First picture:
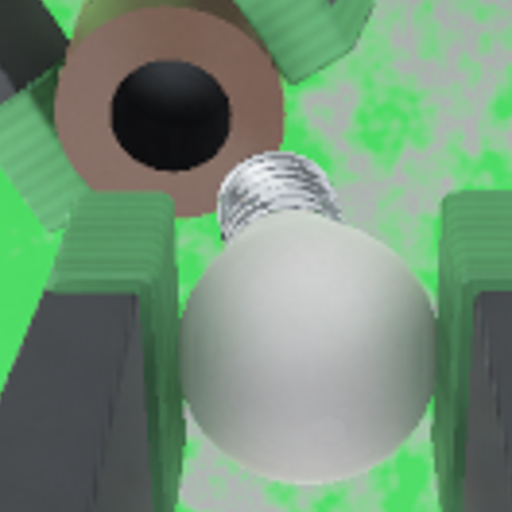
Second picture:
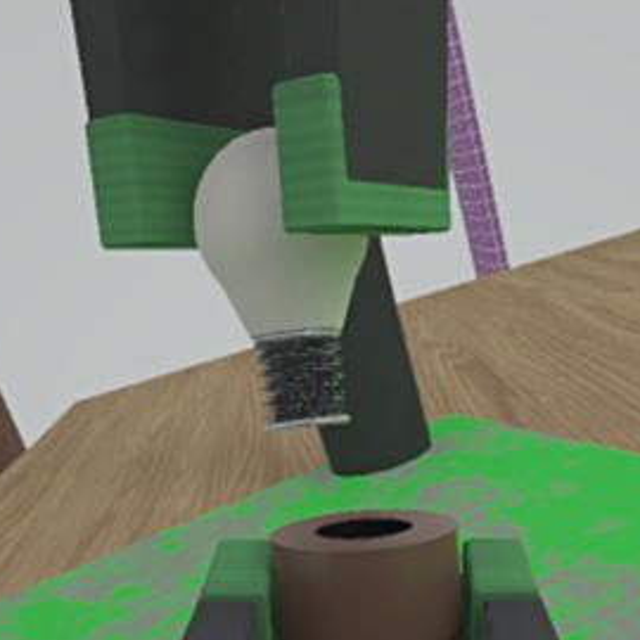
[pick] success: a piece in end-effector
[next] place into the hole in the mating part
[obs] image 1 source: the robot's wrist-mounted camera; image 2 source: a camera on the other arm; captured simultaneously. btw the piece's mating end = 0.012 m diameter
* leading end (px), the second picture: (307, 426)

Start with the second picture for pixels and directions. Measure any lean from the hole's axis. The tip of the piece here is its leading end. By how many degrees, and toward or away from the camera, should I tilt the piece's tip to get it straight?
6 degrees, away from the camera.

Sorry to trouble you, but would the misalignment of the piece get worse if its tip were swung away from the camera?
No

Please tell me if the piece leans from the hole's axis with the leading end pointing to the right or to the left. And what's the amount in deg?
2° right

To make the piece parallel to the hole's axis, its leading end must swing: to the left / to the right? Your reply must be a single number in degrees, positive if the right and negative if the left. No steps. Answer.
-2
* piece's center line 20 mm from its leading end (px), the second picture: (288, 271)
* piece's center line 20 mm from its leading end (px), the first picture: (300, 313)
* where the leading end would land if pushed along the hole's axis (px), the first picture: (274, 148)
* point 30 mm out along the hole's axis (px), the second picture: (345, 281)
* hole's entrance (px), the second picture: (363, 528)
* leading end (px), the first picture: (275, 200)
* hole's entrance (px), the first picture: (170, 116)
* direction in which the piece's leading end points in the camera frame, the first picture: [-0.14, -0.54, 0.83]
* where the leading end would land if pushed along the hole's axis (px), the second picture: (315, 517)

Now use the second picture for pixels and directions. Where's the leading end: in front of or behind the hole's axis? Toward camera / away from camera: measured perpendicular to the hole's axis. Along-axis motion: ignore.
behind

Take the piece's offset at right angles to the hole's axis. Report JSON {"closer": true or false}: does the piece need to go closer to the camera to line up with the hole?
{"closer": true}

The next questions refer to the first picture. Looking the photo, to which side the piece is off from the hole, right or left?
Right

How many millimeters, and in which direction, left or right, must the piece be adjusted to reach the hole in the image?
11.0 mm, left
